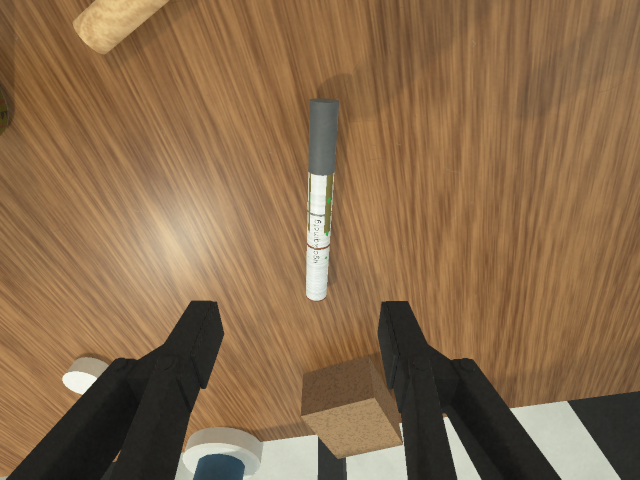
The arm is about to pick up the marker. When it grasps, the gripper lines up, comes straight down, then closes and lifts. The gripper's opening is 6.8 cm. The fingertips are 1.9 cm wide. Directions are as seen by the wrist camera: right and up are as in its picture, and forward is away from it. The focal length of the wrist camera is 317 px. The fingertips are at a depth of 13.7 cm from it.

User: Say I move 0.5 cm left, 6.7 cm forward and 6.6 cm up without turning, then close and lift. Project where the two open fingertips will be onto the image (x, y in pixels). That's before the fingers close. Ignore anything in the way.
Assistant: (245, 189) and (351, 189)

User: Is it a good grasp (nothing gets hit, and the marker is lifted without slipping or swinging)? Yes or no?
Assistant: Yes
